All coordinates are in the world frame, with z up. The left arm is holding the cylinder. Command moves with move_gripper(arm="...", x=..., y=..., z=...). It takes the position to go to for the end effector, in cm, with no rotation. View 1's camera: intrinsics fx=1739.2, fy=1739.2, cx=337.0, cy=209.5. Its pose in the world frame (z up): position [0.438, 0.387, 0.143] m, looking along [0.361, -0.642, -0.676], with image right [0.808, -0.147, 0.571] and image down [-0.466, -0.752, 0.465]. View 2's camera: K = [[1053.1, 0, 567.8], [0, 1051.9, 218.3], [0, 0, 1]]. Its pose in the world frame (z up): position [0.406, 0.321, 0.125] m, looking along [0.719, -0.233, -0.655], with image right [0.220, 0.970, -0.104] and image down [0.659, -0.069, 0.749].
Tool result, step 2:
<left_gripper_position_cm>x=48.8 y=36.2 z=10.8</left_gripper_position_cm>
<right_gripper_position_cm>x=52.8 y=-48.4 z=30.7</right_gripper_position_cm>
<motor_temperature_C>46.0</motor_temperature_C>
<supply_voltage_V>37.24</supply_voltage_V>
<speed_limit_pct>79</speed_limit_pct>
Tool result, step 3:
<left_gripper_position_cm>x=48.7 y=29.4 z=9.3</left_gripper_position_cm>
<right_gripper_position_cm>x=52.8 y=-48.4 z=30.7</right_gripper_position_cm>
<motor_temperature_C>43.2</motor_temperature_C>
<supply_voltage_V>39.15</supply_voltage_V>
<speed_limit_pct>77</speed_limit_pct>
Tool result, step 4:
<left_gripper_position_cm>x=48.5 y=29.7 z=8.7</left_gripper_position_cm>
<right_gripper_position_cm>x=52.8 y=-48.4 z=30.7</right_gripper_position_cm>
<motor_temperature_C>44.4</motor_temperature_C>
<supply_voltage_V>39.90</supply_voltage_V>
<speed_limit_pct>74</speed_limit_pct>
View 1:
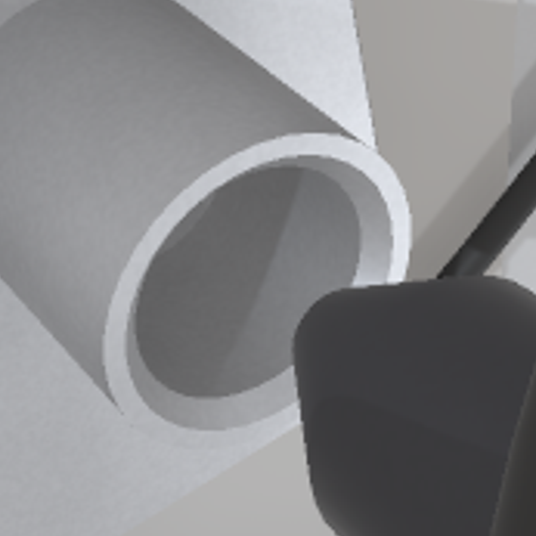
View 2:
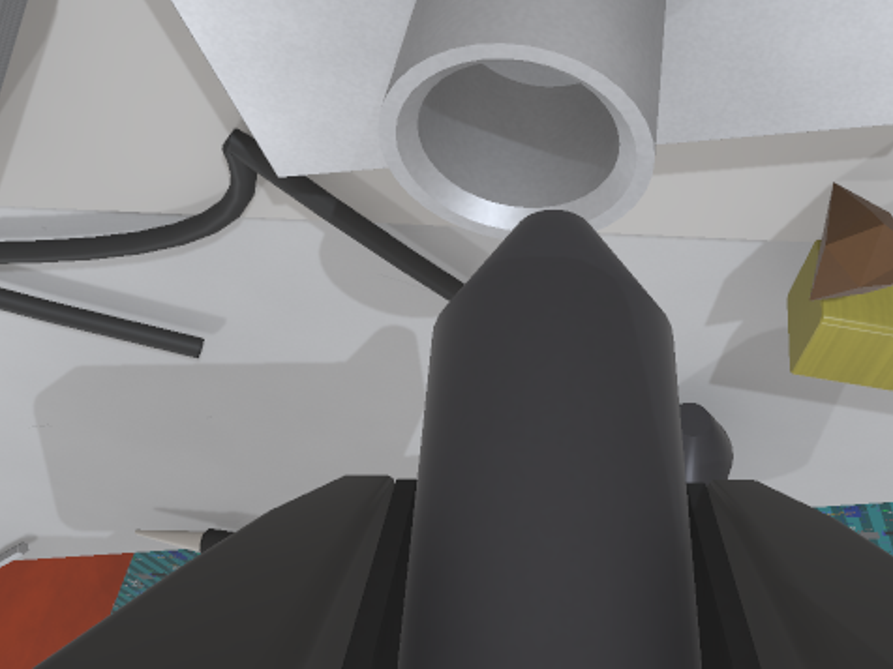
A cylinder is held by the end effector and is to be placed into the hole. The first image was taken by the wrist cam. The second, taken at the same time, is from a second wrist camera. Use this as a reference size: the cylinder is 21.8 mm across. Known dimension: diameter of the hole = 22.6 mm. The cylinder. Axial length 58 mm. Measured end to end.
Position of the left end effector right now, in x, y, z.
x=48.5 y=29.7 z=8.7
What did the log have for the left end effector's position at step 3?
x=48.7 y=29.4 z=9.3
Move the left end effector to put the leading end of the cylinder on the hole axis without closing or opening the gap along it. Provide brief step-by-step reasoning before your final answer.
Now at x=48.5 y=29.7 z=8.7
Move by x=0.1 y=-0.6 z=0.0
x: 48.5 + 0.1 = 48.6
y: 29.7 - 0.6 = 29.1
z: 8.7 + 0.0 = 8.7
=> move_gripper(arm="left", x=48.6, y=29.1, z=8.7)
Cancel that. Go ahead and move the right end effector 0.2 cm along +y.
move_gripper(arm="right", x=52.8, y=-48.2, z=30.7)
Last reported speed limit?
74%
